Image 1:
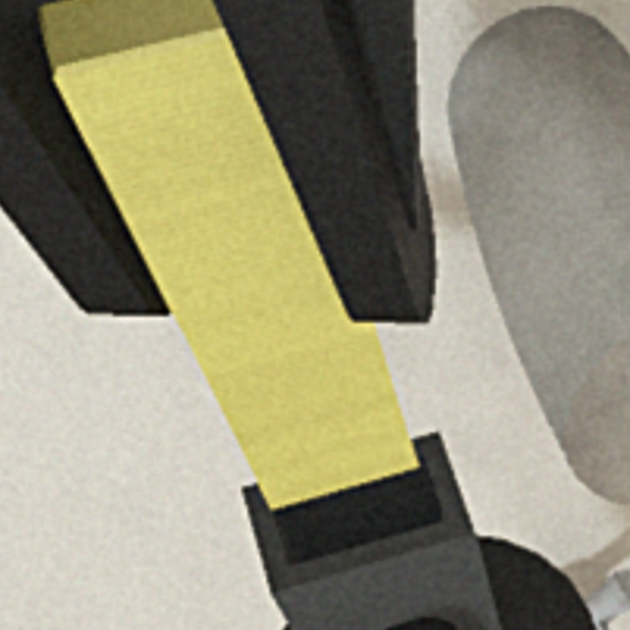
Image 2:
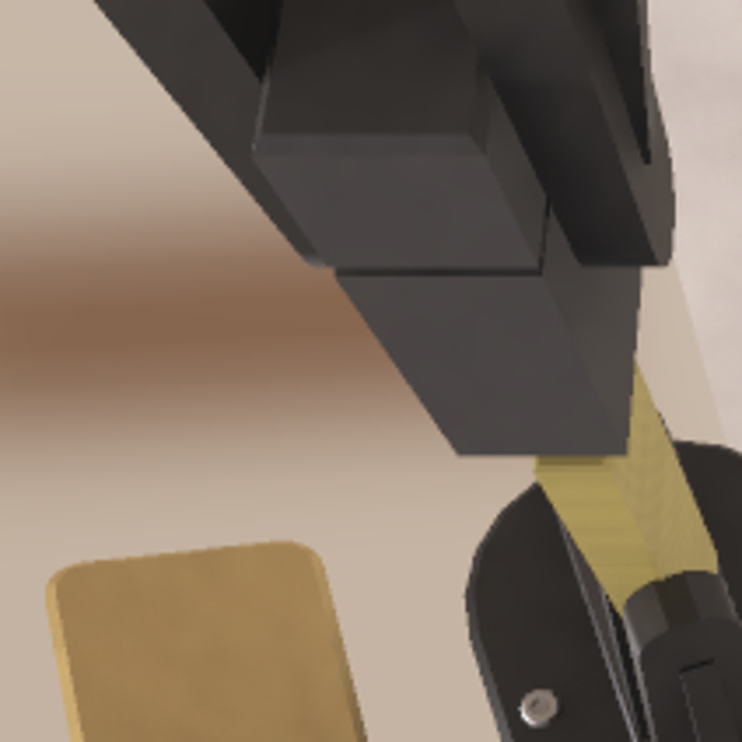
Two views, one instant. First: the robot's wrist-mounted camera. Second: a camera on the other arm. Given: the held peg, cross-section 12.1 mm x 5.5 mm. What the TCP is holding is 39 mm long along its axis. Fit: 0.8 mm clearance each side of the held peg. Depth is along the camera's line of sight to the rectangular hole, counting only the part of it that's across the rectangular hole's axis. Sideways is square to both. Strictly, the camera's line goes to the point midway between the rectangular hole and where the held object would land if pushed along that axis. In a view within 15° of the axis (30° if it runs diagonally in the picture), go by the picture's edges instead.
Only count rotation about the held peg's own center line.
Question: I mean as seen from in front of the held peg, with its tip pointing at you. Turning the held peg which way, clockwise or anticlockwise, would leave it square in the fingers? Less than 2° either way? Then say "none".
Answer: Anticlockwise

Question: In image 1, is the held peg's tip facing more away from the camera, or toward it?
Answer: Away
